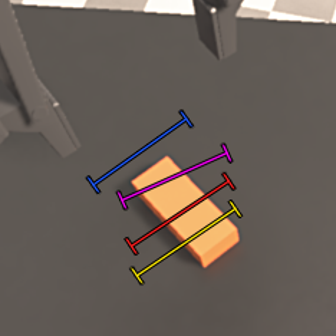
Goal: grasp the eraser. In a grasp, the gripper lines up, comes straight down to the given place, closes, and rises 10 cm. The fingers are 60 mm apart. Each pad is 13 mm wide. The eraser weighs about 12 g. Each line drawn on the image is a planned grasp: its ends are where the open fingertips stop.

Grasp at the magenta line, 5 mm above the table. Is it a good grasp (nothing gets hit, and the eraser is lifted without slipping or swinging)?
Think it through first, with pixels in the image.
Open fingertips: (122, 200) and (226, 152)
Way in: clear.
The fingers overlap it by 7 mm from their tips.
Width at the pads: 22 mm
Once gripped, the pads press on it head-on.
Weight: about 12 g
Center of mass: (185, 211), 23 mm horizontally from the middle of where it's gripped
The pads can hold that.
Answer: Yes
